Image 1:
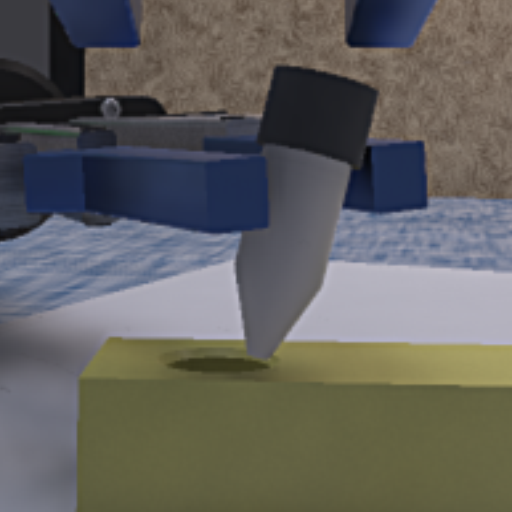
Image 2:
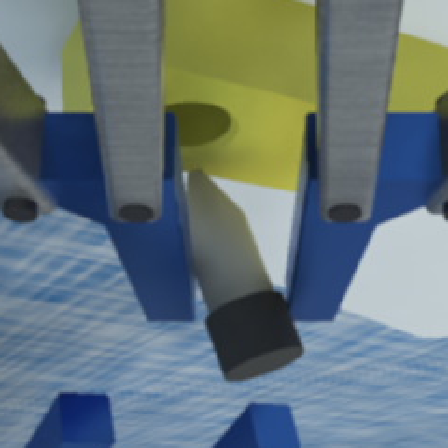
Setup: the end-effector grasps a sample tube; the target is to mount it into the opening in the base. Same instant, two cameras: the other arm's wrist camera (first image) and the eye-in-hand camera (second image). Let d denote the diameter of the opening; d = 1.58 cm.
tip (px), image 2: [194, 173]
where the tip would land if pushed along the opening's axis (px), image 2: [193, 161]
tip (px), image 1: [258, 356]
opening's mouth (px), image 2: [187, 130]
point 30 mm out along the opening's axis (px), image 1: [221, 155]
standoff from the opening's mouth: 2.5 mm

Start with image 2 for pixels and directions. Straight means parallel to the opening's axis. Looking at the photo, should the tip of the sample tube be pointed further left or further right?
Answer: It should be pointed further right.
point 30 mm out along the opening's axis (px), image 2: [198, 287]
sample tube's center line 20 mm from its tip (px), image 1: [292, 216]
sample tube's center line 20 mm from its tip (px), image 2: [228, 266]
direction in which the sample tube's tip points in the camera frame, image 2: [-0.33, -0.91, 0.25]

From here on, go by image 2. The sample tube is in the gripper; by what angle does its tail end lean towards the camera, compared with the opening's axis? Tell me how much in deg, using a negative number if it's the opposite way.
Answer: -0.8

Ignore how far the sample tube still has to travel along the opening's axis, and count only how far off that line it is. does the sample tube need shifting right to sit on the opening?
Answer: no
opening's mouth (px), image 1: [218, 359]
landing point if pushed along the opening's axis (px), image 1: [257, 374]

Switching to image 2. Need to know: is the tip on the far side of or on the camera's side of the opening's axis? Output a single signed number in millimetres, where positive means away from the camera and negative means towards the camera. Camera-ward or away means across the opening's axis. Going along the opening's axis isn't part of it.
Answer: 11.5
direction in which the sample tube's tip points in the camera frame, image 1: [-0.25, 0.96, -0.11]
